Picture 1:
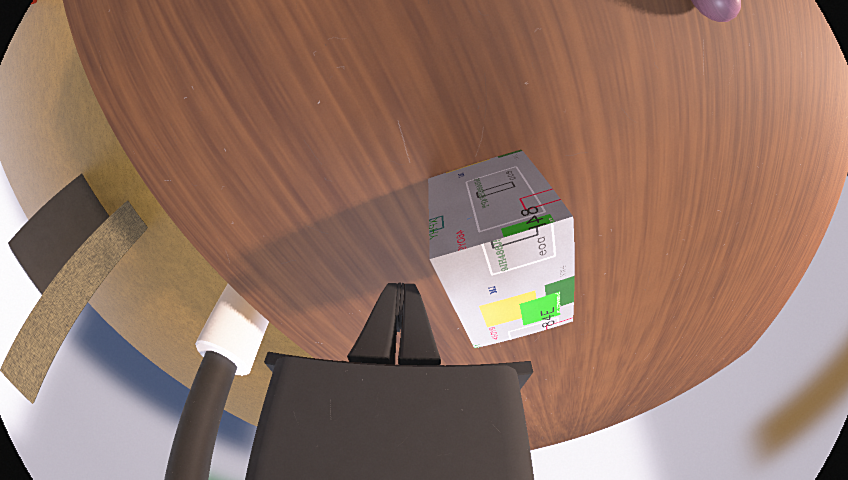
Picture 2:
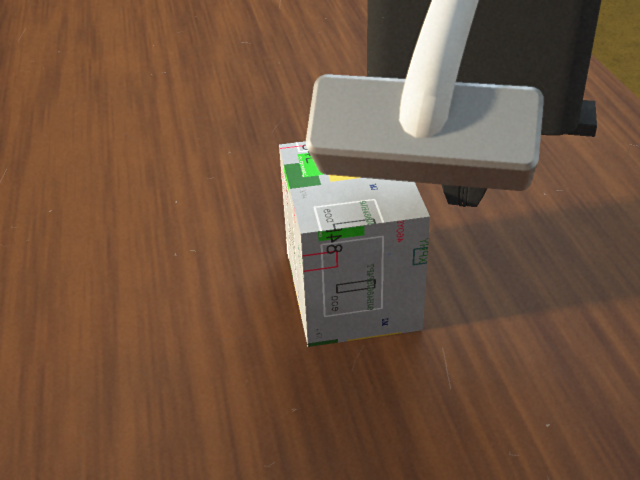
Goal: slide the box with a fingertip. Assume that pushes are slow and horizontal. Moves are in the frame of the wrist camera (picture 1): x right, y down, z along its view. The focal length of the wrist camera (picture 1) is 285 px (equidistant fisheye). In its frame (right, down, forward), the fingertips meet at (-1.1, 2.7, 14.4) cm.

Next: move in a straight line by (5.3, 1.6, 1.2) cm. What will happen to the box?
It slides, and turns counterclockwise by about 35° (seen from above).
